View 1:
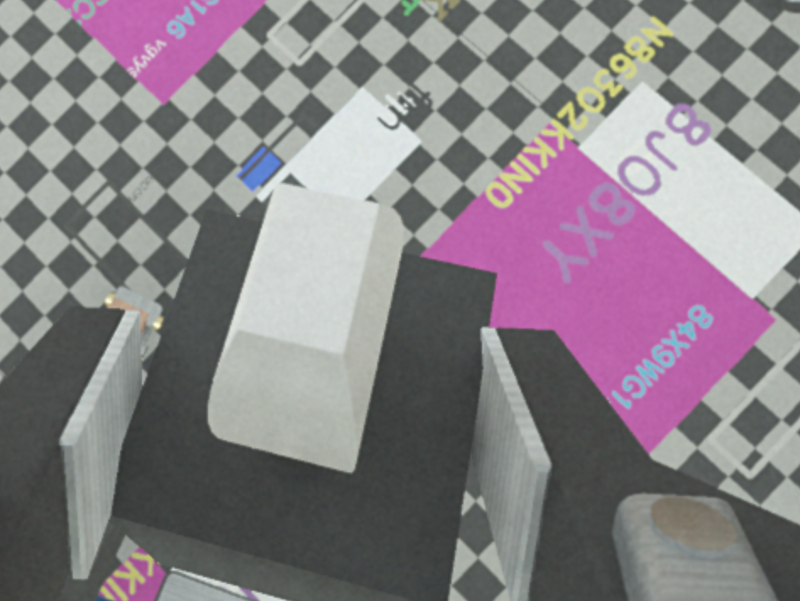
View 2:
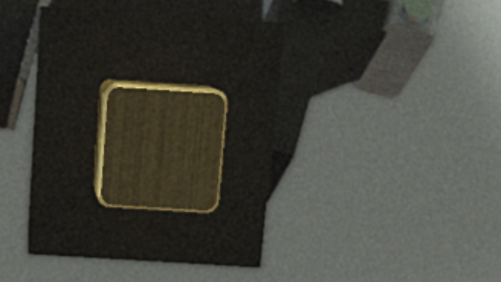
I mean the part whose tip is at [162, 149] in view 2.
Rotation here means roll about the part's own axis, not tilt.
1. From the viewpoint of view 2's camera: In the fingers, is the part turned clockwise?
no
